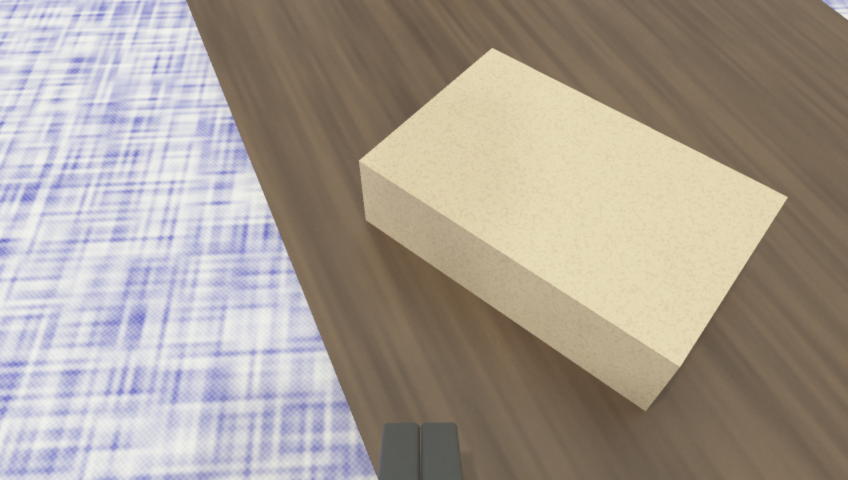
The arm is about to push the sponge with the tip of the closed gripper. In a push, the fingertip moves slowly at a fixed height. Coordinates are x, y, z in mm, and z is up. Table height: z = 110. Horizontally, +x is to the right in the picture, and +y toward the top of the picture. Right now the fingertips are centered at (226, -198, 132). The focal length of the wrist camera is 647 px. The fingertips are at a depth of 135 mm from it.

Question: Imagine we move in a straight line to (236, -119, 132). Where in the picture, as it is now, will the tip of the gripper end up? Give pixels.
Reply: (456, 176)

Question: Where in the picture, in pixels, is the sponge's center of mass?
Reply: (560, 209)

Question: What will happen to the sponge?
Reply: It slides, and turns clockwise by about 20° (seen from above).

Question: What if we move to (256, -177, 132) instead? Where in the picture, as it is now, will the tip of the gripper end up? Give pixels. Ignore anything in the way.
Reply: (556, 371)
